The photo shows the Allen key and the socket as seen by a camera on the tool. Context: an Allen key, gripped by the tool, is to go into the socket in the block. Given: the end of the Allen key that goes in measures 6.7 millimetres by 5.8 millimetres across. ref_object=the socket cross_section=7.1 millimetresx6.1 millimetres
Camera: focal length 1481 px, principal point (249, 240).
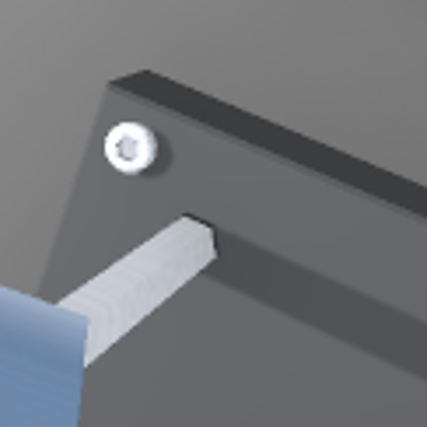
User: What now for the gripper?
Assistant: It's lined up and straight, so push it straight in.
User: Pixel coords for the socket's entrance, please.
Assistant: (191, 242)
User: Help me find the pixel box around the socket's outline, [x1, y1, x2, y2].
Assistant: [164, 213, 219, 270]
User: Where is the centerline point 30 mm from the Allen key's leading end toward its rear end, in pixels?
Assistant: (98, 314)
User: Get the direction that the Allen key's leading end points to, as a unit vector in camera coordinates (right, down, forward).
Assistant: [0.24, -0.21, 0.95]
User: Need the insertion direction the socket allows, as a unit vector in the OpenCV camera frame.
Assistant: [0.24, -0.21, 0.95]
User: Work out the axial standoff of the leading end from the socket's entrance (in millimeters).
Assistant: 1.1 mm
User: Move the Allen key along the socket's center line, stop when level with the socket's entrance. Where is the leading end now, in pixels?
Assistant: (192, 242)
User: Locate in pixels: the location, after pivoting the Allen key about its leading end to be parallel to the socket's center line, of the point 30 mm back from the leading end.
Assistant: (99, 313)
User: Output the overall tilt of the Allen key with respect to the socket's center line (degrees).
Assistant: 0°
